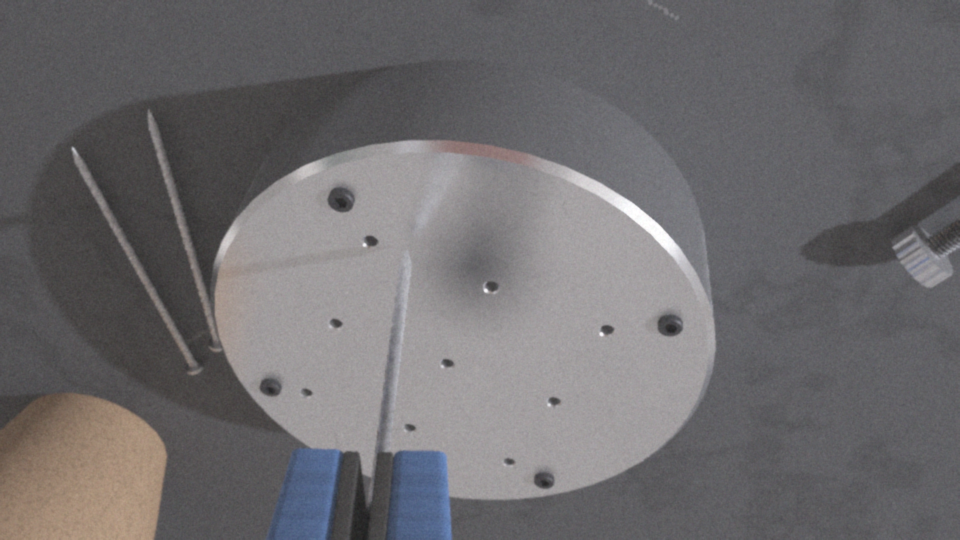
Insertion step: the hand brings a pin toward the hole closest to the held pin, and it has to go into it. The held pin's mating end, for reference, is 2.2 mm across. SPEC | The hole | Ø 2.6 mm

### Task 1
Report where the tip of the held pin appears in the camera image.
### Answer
x=407, y=250
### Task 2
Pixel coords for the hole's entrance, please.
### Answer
x=370, y=242
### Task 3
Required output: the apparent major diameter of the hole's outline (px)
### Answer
15 px
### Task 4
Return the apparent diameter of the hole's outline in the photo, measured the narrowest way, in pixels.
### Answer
11 px
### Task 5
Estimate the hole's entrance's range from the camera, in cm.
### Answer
16.3 cm
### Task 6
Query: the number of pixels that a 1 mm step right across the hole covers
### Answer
5.6
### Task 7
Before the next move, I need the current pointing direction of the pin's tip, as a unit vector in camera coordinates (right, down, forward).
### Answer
[0.03, -0.73, 0.68]
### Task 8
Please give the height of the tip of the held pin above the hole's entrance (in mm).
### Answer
1.8 mm
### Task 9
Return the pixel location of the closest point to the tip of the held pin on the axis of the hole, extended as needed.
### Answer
x=368, y=248
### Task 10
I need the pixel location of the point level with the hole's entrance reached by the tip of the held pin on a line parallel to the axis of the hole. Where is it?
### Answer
x=408, y=244
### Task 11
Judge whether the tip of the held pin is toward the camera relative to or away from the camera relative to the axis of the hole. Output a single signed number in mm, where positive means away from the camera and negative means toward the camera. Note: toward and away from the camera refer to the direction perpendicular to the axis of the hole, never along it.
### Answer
-2.2
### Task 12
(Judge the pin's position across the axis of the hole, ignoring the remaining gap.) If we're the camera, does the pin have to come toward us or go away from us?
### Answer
away from us
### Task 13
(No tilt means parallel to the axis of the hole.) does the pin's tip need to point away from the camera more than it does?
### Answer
yes
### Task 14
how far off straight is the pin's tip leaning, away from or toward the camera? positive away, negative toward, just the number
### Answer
-4.1°
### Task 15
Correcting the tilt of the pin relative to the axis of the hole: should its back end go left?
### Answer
Yes
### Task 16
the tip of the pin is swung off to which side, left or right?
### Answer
left
